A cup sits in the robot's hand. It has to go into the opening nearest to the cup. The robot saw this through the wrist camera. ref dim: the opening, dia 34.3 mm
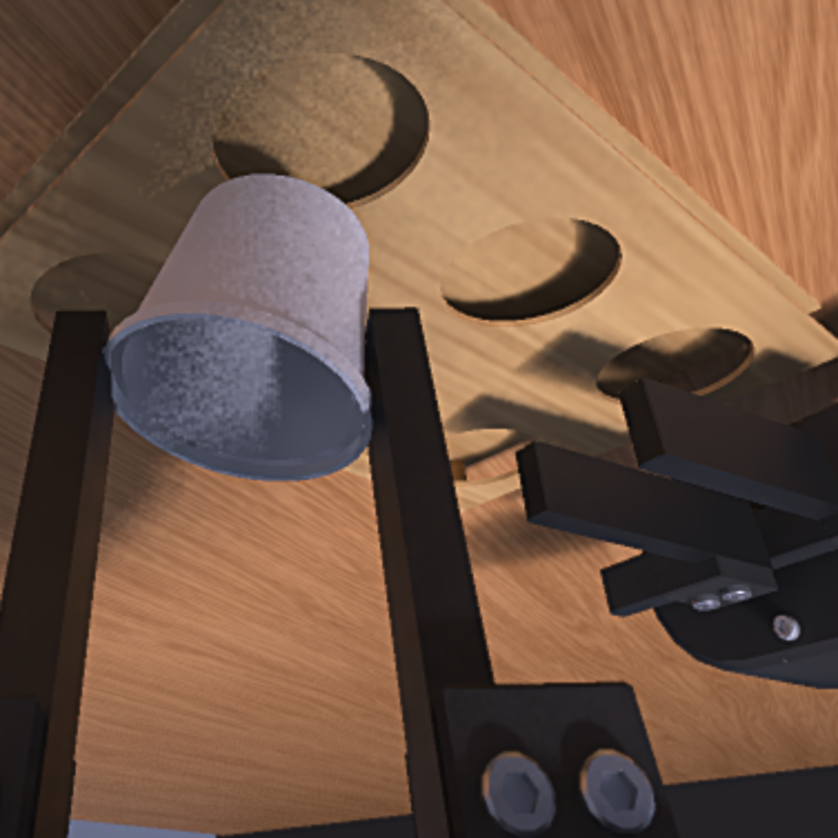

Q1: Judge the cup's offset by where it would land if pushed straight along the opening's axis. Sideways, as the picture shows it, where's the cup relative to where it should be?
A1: Too far left

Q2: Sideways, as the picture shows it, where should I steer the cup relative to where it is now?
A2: Further right

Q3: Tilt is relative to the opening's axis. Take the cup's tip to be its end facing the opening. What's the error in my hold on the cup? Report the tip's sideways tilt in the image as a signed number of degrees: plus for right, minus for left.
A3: 15°

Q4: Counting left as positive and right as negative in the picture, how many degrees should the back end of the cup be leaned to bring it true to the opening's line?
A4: -15°

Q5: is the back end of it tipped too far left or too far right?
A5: left

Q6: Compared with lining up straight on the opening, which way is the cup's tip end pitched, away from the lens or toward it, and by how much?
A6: Away from the lens, 6°

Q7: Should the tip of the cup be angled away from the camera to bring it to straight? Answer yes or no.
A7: no

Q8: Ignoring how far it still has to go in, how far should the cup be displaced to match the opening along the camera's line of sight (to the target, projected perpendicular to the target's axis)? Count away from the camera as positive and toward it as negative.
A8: -9.3 mm

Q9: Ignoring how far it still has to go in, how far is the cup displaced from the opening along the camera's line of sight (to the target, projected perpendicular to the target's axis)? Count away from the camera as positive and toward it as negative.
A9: +9.3 mm

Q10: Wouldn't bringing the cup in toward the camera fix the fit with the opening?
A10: Yes
